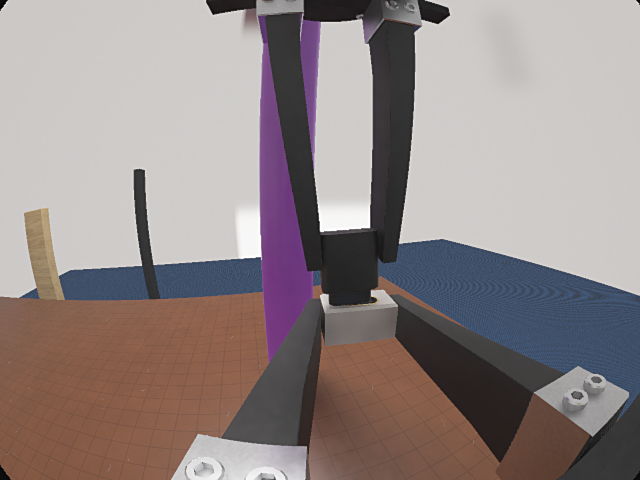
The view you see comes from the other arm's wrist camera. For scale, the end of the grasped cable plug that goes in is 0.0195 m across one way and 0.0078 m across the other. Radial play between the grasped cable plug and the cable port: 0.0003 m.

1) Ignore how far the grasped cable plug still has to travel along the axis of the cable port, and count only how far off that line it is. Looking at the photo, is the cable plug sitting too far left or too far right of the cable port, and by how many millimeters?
Too far left, 3.3 mm
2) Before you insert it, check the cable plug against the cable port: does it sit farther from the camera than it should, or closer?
Closer
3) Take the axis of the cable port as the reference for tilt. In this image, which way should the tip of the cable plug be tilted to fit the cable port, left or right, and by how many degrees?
Left, 3 degrees
